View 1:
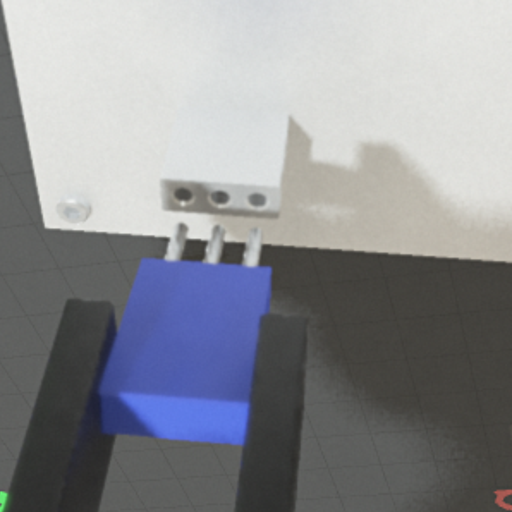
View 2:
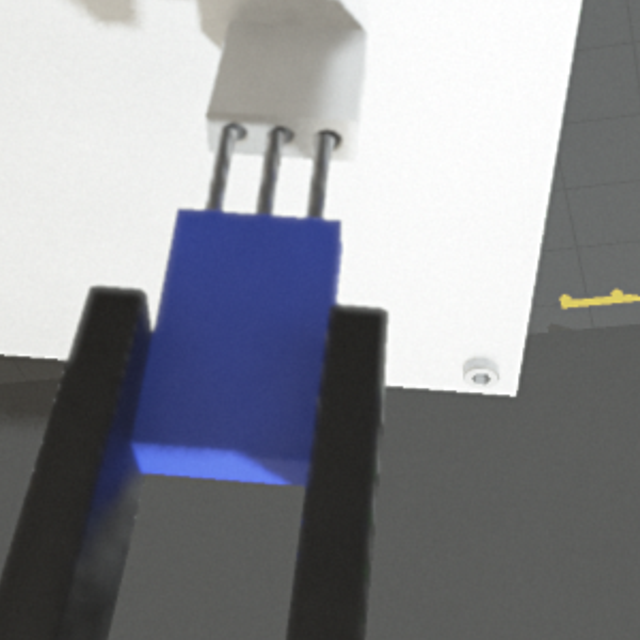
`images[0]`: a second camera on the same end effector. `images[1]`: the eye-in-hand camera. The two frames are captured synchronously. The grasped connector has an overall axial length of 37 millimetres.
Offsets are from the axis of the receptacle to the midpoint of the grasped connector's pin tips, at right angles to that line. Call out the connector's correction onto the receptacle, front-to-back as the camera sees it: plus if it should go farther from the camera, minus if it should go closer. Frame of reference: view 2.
+2.9 mm
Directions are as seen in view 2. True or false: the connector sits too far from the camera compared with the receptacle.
False
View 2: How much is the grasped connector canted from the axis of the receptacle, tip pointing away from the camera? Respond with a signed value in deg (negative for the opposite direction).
-11
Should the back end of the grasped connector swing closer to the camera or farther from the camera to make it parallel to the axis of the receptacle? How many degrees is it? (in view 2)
11° closer
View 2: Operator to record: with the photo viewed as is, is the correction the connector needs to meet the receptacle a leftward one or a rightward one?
Rightward
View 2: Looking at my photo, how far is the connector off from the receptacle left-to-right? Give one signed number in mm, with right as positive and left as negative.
-0.6 mm
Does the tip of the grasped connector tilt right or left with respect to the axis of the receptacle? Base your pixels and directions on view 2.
left
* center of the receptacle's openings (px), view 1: (220, 199)
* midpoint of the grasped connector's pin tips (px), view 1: (218, 231)
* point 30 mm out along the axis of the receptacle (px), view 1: (187, 376)
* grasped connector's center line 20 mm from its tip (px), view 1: (197, 323)
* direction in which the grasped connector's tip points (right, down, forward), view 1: [0.09, -0.53, 0.84]
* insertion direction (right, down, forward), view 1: [0.09, -0.69, 0.72]
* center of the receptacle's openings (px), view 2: (281, 137)
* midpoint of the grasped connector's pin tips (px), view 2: (275, 136)
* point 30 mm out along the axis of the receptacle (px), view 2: (240, 357)
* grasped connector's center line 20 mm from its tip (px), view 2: (250, 303)
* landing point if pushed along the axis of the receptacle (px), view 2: (279, 116)
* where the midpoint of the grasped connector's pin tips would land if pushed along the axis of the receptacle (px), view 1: (221, 214)
